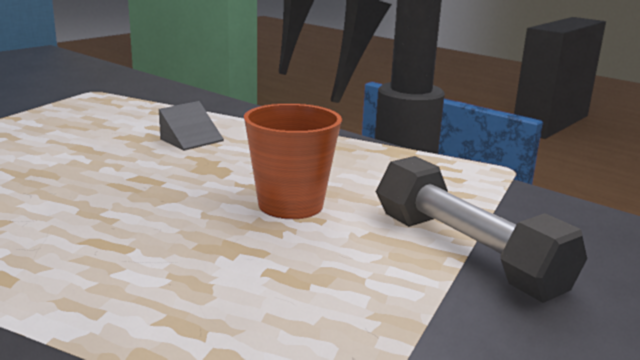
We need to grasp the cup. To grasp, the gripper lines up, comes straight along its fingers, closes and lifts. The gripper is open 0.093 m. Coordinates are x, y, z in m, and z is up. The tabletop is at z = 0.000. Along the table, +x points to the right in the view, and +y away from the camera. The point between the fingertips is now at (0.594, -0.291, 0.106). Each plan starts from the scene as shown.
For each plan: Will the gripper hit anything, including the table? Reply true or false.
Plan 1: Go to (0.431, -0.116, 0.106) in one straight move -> false
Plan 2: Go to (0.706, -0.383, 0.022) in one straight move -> true
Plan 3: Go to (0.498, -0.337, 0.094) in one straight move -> false
